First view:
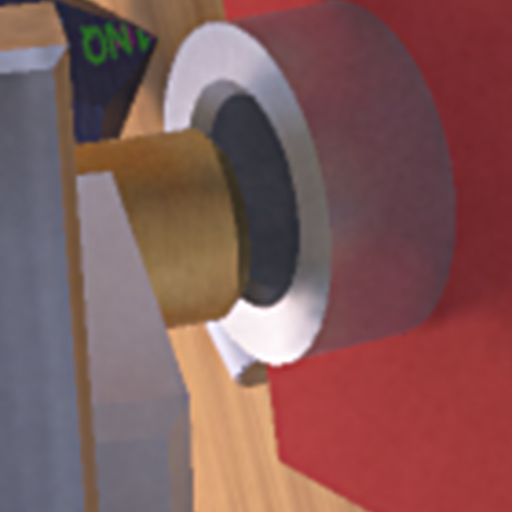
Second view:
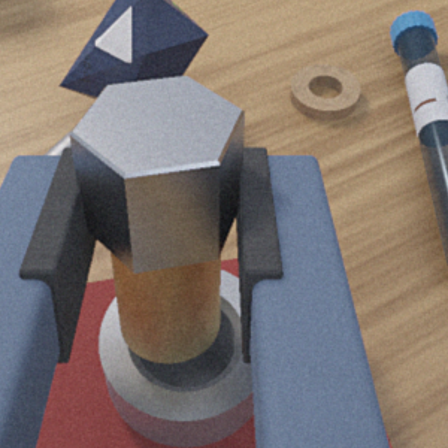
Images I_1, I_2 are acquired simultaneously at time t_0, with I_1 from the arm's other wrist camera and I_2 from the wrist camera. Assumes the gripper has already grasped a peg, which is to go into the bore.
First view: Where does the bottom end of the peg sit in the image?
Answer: (222, 221)

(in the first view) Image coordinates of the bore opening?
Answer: (239, 194)

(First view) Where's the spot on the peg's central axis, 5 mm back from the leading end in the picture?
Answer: (177, 228)

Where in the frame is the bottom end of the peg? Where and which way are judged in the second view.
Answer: (170, 326)

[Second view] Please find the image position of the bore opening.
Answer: (186, 336)

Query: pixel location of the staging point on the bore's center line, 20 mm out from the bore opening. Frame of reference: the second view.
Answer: (183, 284)

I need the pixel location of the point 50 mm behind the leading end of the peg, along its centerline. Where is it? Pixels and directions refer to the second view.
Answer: (159, 137)

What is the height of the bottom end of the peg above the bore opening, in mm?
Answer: 1.4 mm

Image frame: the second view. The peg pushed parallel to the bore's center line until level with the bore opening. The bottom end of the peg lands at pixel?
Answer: (170, 330)

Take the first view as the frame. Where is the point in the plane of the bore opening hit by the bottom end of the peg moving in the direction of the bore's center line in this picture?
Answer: (234, 219)

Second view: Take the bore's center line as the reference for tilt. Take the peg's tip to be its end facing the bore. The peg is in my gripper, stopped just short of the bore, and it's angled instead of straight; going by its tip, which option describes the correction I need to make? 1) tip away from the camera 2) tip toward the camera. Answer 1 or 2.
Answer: 1

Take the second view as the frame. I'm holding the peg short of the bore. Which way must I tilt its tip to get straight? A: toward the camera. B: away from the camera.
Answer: B

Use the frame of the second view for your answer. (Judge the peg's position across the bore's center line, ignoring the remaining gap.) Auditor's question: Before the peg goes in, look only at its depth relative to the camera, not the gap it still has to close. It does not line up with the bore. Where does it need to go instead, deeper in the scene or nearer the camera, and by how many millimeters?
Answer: Nearer the camera, 1.7 mm

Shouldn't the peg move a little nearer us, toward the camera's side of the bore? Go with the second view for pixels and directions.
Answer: Yes

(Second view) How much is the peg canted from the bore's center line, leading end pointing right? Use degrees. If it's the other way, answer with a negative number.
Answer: -1
